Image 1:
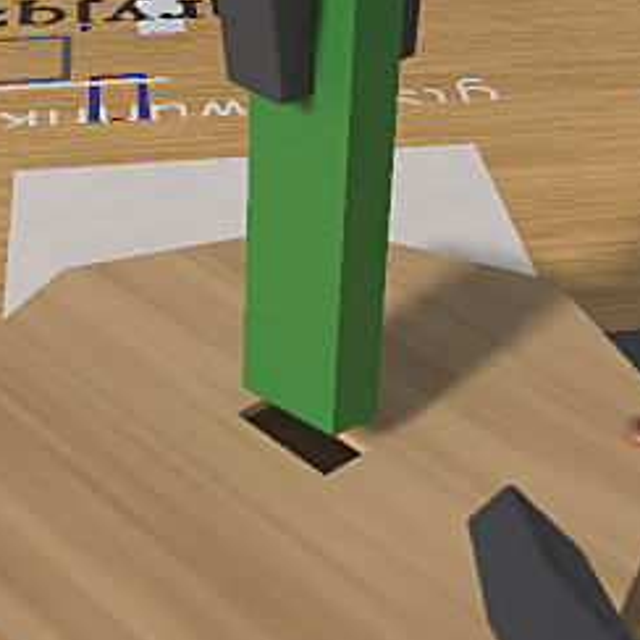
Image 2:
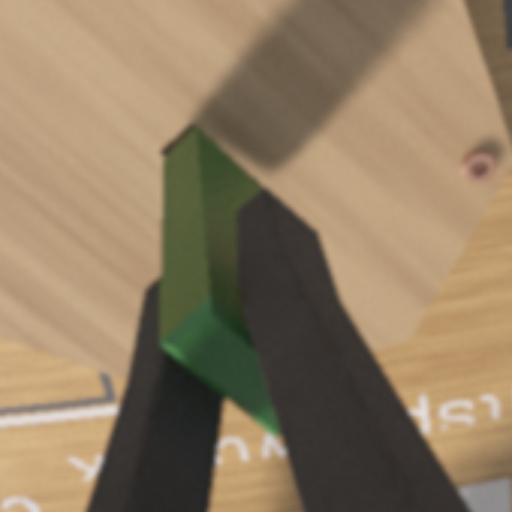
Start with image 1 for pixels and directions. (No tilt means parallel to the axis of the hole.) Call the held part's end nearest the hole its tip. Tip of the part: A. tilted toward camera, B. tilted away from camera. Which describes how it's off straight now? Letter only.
A
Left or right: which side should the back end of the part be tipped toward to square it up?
Left
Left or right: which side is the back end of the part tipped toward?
Right
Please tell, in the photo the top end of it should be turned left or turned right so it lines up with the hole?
left
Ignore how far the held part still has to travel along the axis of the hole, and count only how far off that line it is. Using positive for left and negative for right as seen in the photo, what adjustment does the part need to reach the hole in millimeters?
+1.0 mm
